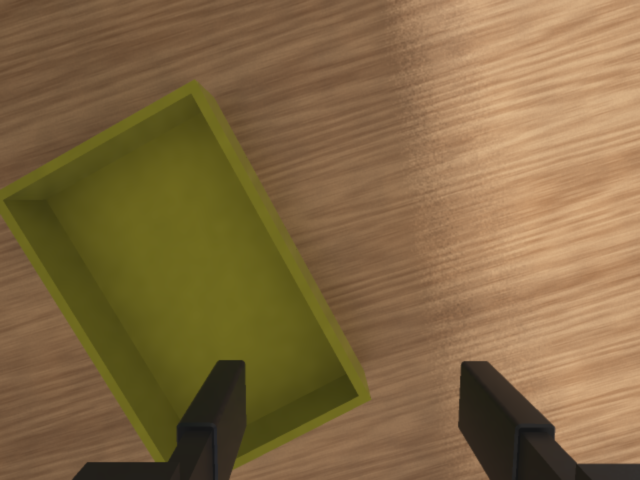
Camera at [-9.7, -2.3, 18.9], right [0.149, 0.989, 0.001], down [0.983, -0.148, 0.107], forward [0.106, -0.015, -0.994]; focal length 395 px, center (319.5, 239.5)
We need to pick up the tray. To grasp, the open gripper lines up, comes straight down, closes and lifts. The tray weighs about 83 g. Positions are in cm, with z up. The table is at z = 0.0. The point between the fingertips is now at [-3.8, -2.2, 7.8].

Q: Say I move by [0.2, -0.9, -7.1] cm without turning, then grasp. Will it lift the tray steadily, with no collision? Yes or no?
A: Yes
